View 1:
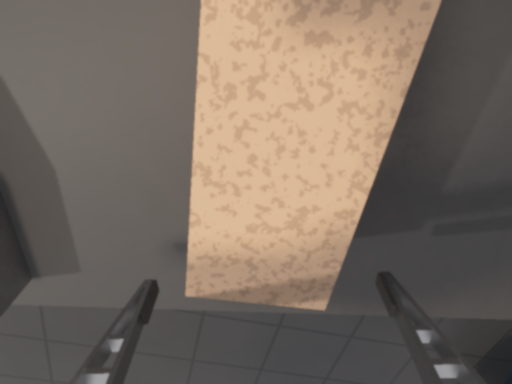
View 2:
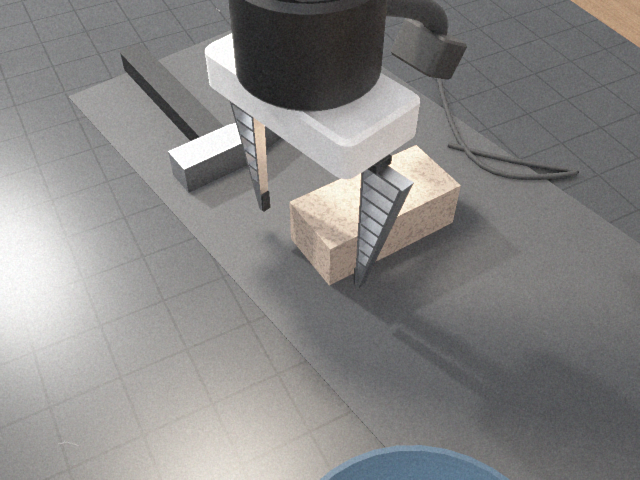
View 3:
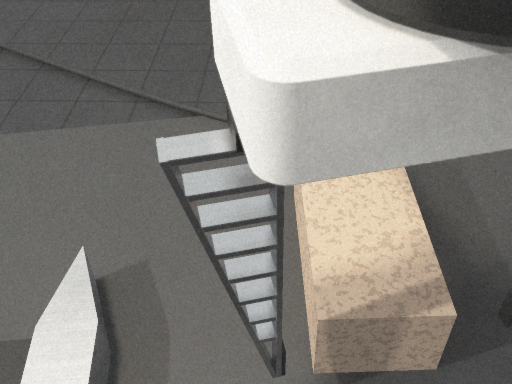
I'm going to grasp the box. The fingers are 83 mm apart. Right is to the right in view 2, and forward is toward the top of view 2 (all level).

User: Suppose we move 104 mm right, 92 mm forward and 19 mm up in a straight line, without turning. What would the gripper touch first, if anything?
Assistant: Nothing
